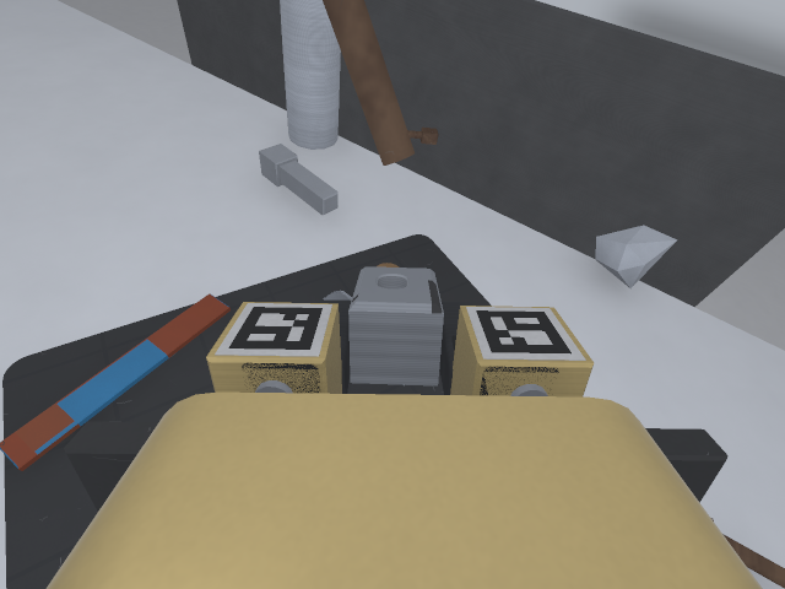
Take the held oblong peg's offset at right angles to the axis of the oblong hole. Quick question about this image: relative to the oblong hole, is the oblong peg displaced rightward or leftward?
It's displaced rightward.

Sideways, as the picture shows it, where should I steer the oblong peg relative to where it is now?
Further left

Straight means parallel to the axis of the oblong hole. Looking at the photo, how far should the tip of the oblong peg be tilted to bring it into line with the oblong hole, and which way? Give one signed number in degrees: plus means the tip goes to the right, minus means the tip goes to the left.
-21.9°

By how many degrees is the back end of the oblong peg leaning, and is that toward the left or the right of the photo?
21.9°, toward the left.

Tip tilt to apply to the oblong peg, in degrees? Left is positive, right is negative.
+21.9°

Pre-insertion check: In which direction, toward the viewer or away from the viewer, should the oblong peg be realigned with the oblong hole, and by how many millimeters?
Away from the viewer, 6.0 mm

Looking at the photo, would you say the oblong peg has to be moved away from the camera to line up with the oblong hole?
Yes

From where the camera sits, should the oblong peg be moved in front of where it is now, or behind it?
behind
